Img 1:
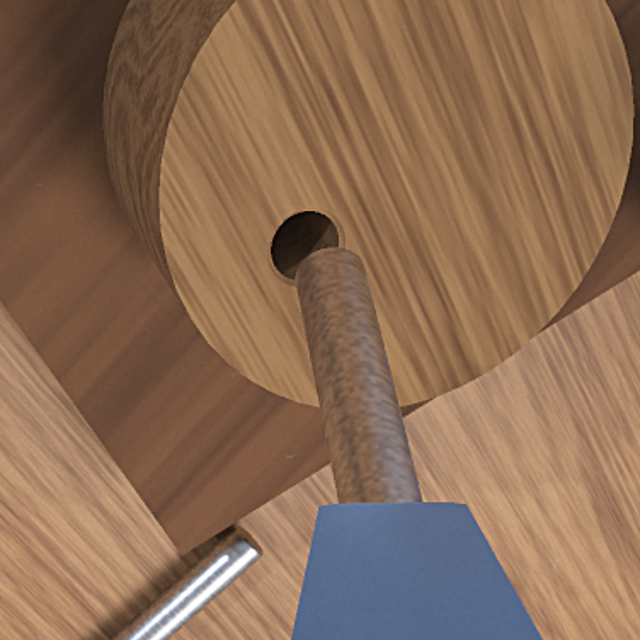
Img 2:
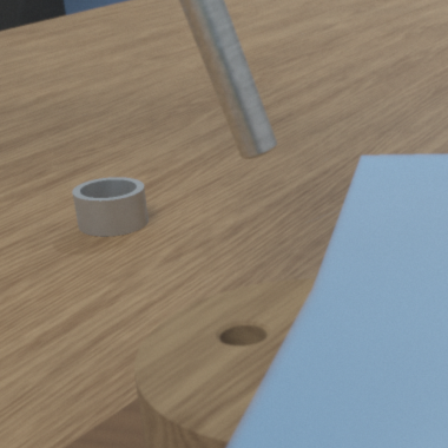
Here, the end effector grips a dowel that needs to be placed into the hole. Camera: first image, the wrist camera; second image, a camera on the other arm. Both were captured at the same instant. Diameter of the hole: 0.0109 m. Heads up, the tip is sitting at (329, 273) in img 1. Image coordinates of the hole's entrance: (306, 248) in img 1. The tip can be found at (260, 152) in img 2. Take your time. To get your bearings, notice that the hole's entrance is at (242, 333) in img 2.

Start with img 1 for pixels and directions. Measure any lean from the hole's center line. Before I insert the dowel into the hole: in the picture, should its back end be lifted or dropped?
Lifted
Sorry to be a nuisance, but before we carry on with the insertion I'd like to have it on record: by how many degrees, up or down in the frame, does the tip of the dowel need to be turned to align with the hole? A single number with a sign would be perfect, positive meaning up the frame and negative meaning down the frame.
-14°
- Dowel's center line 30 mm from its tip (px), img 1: (367, 442)
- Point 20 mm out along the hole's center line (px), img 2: (236, 252)
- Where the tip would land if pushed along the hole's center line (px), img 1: (240, 173)
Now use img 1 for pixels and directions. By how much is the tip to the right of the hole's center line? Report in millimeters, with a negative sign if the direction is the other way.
-10.2
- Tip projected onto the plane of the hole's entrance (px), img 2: (269, 303)
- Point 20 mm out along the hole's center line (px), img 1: (354, 301)
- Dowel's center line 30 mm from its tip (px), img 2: (208, 16)
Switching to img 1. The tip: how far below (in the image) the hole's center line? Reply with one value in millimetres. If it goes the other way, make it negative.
-12.6
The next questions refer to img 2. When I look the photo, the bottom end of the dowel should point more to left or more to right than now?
left
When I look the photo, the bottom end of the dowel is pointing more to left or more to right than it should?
right
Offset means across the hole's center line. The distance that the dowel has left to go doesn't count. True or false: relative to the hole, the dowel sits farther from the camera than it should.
True
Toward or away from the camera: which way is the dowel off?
Away from the camera
